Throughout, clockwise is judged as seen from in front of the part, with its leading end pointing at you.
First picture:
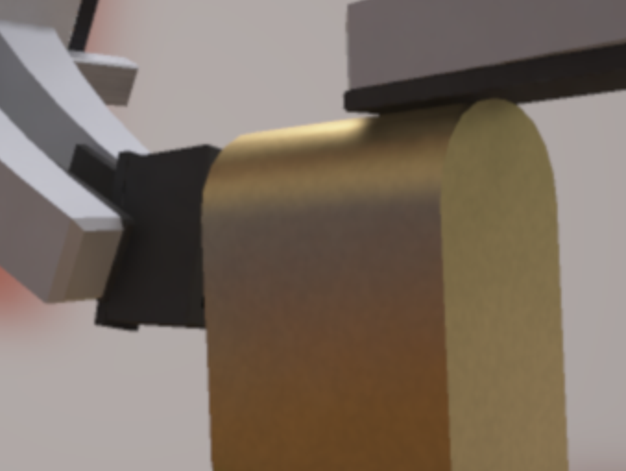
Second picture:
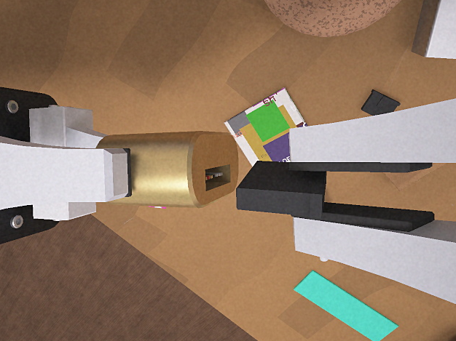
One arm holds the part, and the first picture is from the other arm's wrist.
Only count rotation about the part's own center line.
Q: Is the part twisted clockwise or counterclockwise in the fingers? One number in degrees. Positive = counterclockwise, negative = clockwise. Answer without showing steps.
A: -13
